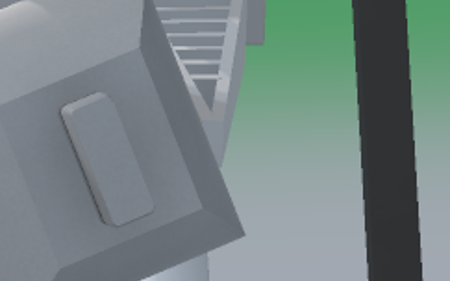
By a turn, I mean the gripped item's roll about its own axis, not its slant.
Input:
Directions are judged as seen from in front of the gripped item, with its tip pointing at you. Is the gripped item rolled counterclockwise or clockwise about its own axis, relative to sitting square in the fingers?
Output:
counterclockwise
